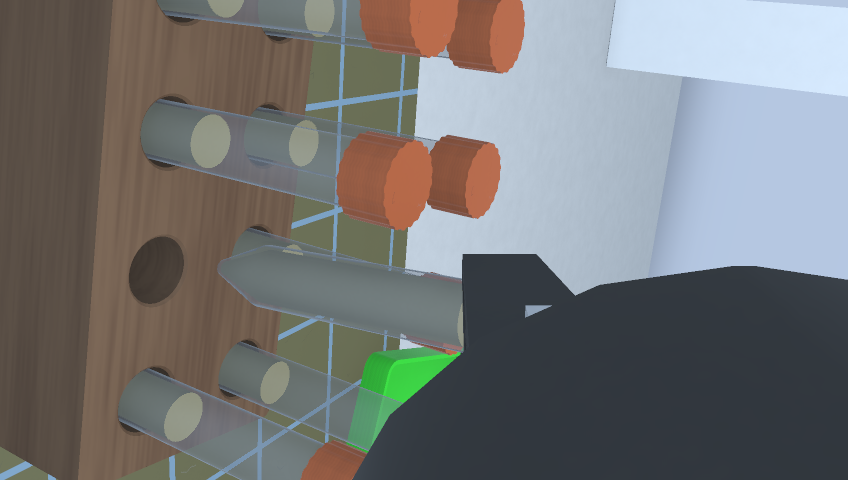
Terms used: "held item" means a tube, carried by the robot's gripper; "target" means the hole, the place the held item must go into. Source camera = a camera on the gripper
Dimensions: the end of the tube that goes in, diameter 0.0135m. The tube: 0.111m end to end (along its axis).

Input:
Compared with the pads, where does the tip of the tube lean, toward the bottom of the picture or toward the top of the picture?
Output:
down

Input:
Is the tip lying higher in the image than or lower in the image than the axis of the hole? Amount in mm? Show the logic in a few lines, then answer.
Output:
Tip at [222, 267], hole at [159, 270]
Gap along the axis ≈ 14.9 mm
Pushed straight in, it lands at [174, 251]
Its miss has a component of 23.0 px toward the top of the picture
Scale that way ≈ 4.43 px/mm
Offset = 23.0 / 4.43 = 5.2 mm
Answer: 5.2 mm higher

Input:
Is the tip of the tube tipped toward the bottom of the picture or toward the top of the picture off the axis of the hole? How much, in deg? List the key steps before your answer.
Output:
Tip at [222, 267]
50 mm back along its center line: [419, 306]
If it were straight, that would be at [415, 329]
The difference has a component of 22.9 px toward the top of the picture
At about 5.26 px/mm, that's 22.9 / 5.26 = 4.4 mm
Its rear end leans asin(4.4 / 50) = 5° that way, so its tip points toward the bottom of the picture
Answer: 5 deg down

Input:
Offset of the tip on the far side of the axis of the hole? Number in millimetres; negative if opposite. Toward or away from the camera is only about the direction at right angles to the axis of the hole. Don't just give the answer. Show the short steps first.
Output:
Tip at [222, 267], hole at [159, 270]
Gap along the axis ≈ 14.9 mm
Pushed straight in, it lands at [174, 251]
Its miss has a component of 7.9 px further from the camera
Scale that way ≈ 3.22 px/mm
Offset = 7.9 / 3.22 = 2.5 mm
Answer: +2.5

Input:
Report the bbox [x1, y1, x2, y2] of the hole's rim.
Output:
[130, 237, 185, 304]

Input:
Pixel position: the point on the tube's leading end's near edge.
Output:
[217, 265]

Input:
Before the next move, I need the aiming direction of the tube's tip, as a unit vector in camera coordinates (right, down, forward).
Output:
[-0.87, -0.13, 0.47]
